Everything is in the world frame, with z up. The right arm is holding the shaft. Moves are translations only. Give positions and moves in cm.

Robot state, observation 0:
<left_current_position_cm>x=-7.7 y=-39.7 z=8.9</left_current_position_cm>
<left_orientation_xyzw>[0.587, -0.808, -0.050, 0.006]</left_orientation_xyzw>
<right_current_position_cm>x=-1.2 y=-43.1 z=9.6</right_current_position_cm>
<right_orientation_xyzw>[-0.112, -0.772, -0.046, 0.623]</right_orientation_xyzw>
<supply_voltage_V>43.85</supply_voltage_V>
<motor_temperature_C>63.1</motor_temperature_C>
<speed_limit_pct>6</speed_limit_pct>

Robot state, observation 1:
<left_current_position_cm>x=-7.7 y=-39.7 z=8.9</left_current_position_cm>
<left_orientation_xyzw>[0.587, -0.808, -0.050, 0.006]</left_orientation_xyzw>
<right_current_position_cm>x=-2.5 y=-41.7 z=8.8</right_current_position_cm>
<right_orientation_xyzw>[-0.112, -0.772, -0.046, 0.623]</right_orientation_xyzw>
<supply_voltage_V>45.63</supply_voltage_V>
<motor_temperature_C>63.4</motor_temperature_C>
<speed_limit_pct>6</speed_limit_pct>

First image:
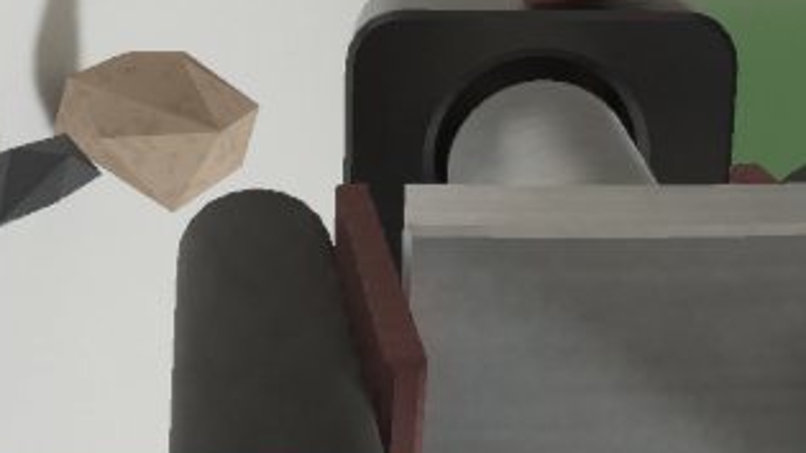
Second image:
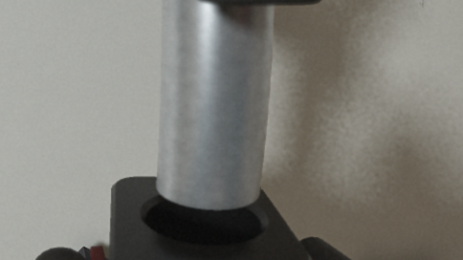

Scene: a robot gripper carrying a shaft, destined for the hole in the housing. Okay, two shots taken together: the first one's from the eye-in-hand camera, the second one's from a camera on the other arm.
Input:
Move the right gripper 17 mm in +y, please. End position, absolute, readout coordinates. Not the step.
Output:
x=-2.5 y=-40.0 z=8.8
